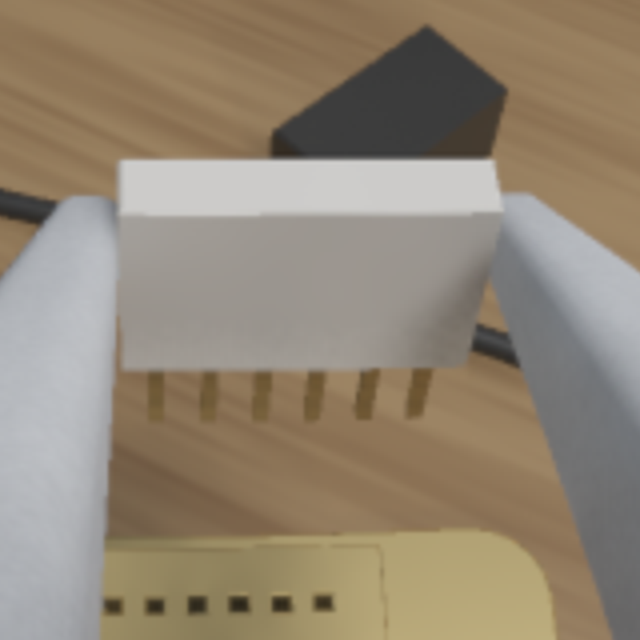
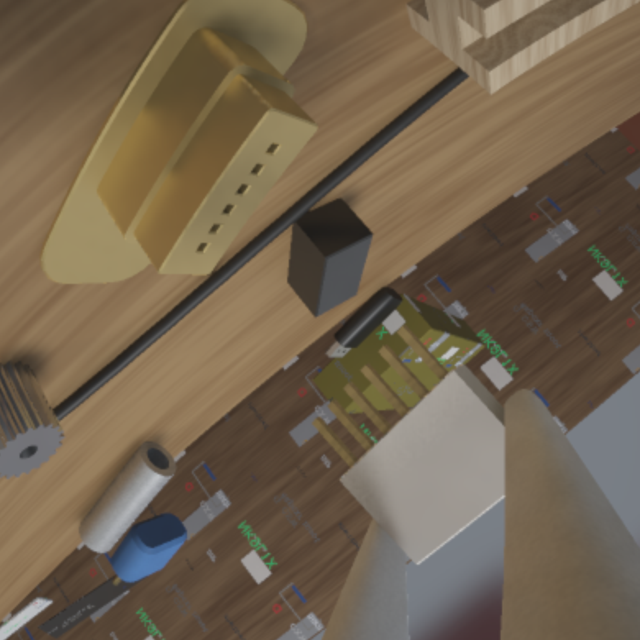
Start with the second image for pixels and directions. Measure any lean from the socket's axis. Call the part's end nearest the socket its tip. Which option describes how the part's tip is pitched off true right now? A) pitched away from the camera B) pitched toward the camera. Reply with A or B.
B
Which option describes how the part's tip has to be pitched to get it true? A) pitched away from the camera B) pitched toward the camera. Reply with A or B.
A
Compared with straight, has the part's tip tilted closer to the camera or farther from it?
Closer to the camera.
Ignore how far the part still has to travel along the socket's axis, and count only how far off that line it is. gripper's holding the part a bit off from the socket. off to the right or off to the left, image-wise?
to the left
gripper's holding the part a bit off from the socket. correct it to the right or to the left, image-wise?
to the right
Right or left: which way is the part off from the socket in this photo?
It's off to the left.
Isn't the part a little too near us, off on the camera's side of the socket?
No
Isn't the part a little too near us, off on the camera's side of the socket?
No
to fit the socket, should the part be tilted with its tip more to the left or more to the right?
right
